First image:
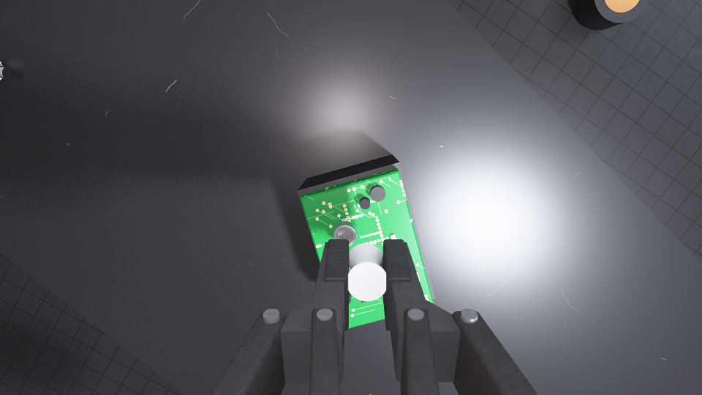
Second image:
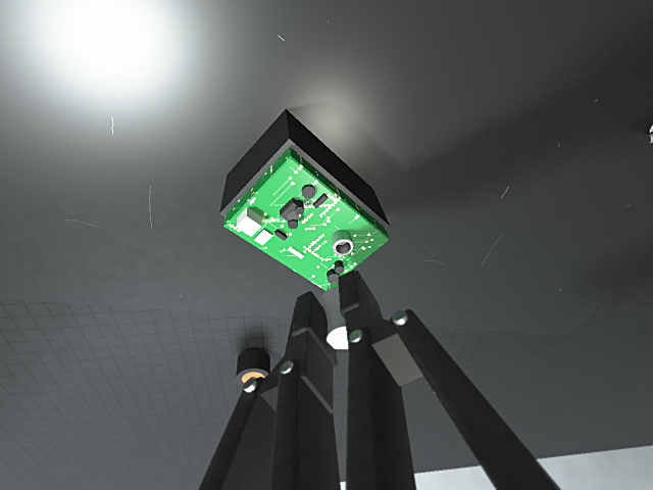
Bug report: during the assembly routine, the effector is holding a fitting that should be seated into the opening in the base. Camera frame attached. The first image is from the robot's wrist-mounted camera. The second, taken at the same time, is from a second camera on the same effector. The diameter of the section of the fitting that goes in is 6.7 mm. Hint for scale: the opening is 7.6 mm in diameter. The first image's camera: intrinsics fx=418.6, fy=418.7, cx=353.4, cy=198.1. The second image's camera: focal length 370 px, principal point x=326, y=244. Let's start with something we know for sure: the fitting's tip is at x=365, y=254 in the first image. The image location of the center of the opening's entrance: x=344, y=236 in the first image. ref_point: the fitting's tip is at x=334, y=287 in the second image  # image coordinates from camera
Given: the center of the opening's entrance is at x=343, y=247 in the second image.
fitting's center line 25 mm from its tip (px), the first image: x=366, y=277
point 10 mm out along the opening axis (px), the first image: x=344, y=243
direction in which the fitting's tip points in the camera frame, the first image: [0.00, -0.19, 0.98]
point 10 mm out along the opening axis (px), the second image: x=346, y=260
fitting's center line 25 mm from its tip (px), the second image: x=342, y=329
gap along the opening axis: 24 mm
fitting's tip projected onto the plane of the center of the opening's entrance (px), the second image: x=327, y=254
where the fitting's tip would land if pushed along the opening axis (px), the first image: x=363, y=238

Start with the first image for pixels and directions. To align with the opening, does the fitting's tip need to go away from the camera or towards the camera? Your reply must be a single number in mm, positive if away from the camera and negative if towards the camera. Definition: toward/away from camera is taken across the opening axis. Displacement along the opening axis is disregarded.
-1

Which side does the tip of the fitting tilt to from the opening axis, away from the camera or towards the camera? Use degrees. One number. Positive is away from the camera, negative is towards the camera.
0.0

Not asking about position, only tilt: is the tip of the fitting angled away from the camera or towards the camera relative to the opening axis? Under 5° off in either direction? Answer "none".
none

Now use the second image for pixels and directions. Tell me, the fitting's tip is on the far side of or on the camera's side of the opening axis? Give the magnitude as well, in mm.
far side, 2 mm
